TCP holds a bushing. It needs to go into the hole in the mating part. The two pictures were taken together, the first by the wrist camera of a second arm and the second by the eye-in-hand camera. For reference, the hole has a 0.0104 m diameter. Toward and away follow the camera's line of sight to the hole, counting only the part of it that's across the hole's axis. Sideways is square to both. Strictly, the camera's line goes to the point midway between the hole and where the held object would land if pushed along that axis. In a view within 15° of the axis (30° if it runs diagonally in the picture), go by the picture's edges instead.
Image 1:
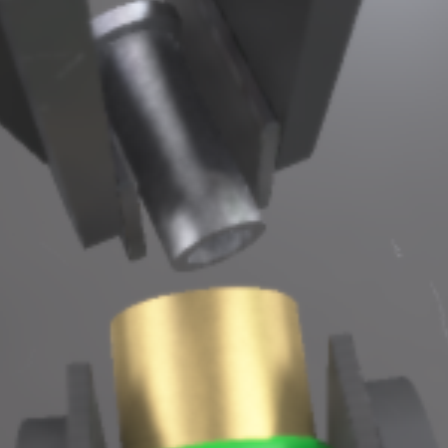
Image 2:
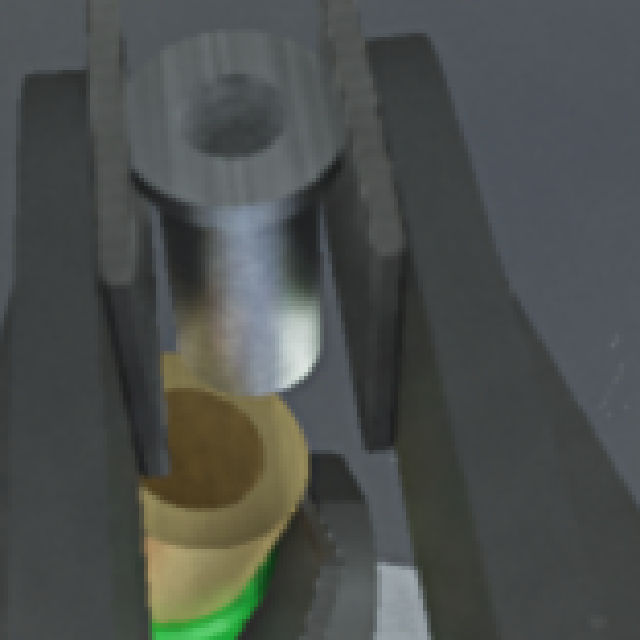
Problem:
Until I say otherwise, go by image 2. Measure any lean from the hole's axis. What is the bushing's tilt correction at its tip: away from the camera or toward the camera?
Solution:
The tip needs 10° toward the camera.
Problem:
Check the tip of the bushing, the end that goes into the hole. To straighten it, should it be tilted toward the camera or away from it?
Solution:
Toward the camera
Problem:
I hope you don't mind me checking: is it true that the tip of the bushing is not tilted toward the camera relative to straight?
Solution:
Yes
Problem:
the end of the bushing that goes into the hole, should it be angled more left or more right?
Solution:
left
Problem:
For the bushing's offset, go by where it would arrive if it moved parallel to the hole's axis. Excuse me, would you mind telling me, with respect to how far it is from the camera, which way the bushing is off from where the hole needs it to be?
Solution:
Too far from the camera
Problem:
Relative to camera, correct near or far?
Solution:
Near
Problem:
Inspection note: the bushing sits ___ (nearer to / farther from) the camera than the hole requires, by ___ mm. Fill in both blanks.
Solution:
Farther from, 5.0 mm
